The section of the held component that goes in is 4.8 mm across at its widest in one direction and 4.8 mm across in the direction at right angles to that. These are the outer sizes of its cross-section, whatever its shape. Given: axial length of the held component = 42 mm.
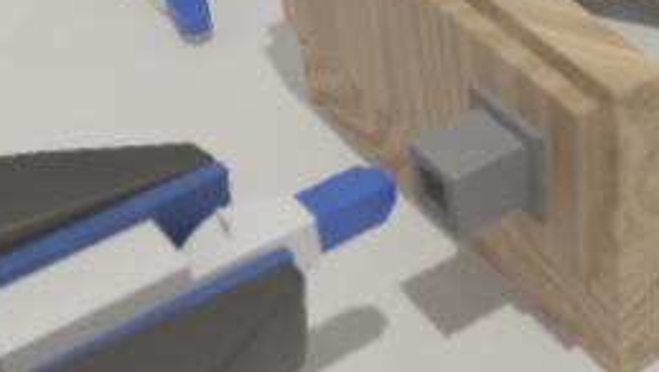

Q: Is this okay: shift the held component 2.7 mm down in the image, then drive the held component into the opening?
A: Yes. It's already straight, so go ahead.

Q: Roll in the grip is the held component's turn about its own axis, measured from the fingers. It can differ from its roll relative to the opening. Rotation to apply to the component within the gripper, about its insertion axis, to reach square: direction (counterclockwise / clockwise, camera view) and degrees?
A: clockwise, 14°

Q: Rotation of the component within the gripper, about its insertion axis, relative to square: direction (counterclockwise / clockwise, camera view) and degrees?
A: counterclockwise, 14°

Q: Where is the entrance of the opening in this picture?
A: (433, 191)

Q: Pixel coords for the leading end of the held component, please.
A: (390, 184)

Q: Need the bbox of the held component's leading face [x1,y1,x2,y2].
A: [382, 169, 397, 199]

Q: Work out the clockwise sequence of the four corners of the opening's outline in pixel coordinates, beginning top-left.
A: (418, 161), (444, 185), (449, 220), (422, 196)

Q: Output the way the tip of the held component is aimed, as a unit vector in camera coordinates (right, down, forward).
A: [0.76, -0.44, 0.48]

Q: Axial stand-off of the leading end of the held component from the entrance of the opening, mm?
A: 3.9 mm

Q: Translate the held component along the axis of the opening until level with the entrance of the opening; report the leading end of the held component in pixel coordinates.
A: (421, 168)

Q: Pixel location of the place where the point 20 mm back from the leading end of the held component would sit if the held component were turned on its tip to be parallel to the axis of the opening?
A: (217, 269)

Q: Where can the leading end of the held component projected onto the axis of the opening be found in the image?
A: (402, 206)

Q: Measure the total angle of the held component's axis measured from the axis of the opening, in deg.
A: 0°
